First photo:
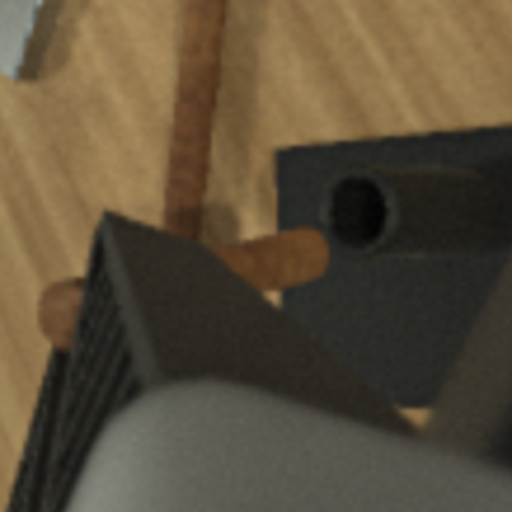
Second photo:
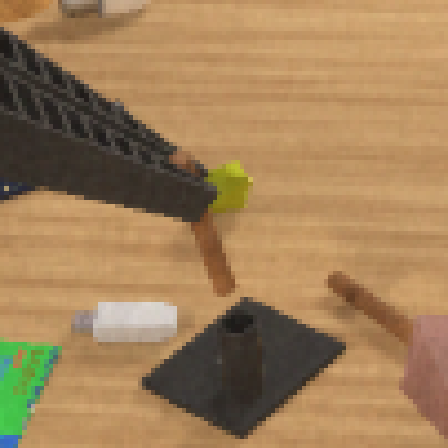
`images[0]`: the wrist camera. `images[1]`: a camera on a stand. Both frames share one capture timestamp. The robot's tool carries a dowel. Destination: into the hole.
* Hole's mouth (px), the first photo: [356, 212]
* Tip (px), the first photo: [305, 254]
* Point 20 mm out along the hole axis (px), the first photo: [254, 212]
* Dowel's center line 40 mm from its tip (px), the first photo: [115, 302]
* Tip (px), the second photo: [225, 288]
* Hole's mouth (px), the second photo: [237, 321]
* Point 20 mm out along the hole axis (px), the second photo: [233, 266]
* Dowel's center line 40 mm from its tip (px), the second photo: [187, 182]
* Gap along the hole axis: 9 mm
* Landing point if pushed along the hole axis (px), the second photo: [227, 312]
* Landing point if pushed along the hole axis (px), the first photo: [349, 252]
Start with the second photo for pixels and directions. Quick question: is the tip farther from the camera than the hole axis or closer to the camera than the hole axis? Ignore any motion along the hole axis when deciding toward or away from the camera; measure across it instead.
Farther
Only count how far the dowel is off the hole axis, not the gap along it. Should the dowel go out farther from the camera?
No
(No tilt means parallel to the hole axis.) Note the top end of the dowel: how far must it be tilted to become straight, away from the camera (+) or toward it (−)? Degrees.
3°
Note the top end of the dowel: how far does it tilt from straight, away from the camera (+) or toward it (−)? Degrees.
-3°
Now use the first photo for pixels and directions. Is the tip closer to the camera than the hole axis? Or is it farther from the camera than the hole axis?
Farther
